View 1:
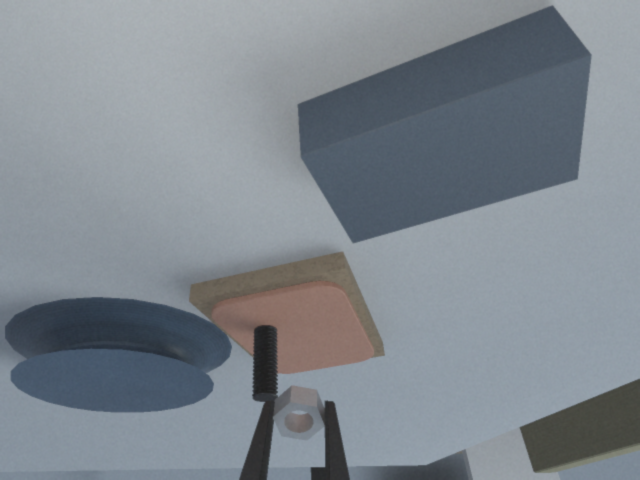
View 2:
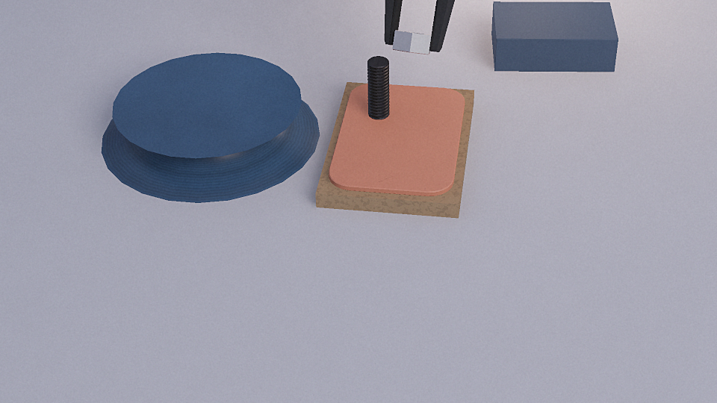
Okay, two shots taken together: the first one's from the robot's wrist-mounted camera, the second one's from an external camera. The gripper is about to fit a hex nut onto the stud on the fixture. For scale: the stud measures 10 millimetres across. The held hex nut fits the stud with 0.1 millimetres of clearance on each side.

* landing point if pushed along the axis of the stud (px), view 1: (299, 391)
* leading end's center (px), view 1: (299, 403)
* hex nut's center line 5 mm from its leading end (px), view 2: (412, 40)
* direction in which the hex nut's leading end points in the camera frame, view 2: [-0.14, 0.98, 0.16]
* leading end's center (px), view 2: (411, 52)
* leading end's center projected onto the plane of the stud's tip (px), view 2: (411, 60)
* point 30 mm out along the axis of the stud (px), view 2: (377, 1)
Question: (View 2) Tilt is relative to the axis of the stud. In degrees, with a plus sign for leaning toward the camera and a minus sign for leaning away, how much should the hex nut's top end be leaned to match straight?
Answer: +29°
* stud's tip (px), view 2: (378, 61)
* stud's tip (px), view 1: (265, 398)
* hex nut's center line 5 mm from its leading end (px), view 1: (299, 414)
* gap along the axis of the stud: 0.0046 m
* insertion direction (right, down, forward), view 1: [-0.07, -0.80, 0.59]
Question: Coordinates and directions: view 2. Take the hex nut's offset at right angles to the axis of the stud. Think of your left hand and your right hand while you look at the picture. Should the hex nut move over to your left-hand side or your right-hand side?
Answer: It should move over to the left-hand side.
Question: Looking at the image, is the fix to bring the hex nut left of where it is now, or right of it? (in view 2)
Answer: The fix is to bring it left.
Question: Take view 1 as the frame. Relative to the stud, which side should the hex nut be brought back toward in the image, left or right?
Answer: Left
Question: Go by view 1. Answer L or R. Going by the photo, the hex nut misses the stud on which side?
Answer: R
